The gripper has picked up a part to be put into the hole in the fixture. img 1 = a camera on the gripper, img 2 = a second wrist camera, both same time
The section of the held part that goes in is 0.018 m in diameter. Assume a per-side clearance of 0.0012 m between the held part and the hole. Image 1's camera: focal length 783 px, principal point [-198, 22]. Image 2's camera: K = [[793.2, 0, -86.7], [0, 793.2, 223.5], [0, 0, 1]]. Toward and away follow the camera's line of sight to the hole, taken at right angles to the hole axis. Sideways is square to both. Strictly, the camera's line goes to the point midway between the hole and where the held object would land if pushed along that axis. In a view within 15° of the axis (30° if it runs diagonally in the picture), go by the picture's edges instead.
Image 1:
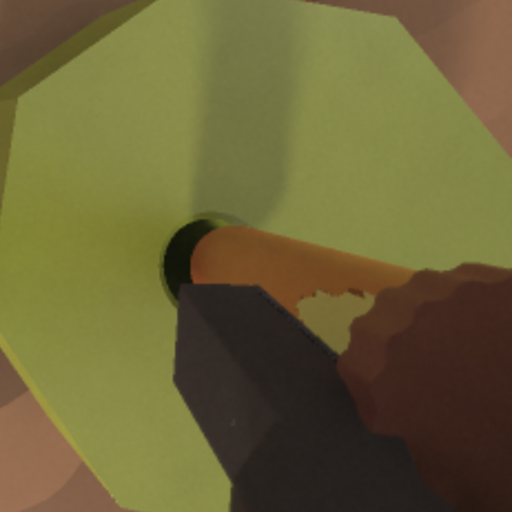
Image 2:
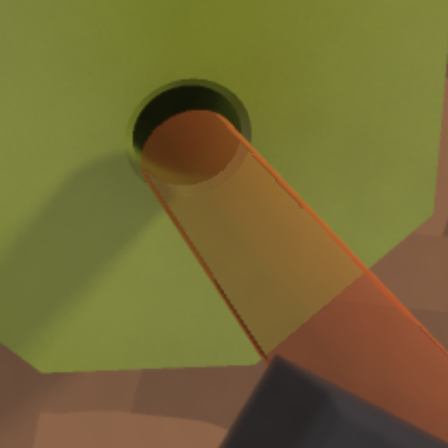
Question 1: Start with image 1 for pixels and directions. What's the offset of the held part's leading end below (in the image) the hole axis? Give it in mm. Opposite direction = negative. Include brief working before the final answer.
Leading end at [239, 272], hole at [216, 269]
Gap along the axis ≈ 7.7 mm
Pushed straight in, it lands at [220, 265]
Its miss has a component of 5.4 px up in the image
Scale that way ≈ 4.88 px/mm
Offset = 5.4 / 4.88 = 1.1 mm
So: -1.1
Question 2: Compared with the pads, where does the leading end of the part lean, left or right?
right
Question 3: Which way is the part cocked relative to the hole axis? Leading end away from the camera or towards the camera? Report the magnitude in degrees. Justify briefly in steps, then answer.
If it were straight, the part would be seen about 28° from end-on
It's seen about 11° from end-on
Its rear end leans 28 - 11 = 17° towards the camera, so its leading end points away from the camera
So: 17 deg away
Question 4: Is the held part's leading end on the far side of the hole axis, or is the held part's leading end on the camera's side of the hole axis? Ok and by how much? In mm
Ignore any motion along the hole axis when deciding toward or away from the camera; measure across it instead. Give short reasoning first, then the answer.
Image 1: leading end at [239, 272], hole at [216, 269]
Image 2: leading end at [186, 152], hole at [187, 138]
Let g be the gap along the axis, d the offset away from image 1's camera, and s the offset downward in image 1
s ≈ -1.1 mm
In image 1 it looks 4.0 mm out along the axis: 0.45 g + 0.89 d + 0.01 s = 4.0
In image 2 it looks 2.1 mm out along the axis: 0.32 g - 0.92 d - 0.22 s = 2.1
Solving: g = 7.6 mm, d = 0.6 mm
So: 0.6 mm to the far side
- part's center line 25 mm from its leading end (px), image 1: [270, 288]
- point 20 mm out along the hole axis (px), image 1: [270, 288]
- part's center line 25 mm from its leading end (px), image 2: [244, 225]
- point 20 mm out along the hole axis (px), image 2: [204, 172]
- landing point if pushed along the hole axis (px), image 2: [180, 140]
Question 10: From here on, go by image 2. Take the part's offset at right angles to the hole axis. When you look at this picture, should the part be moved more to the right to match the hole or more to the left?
right
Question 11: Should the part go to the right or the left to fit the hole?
It should go to the right.
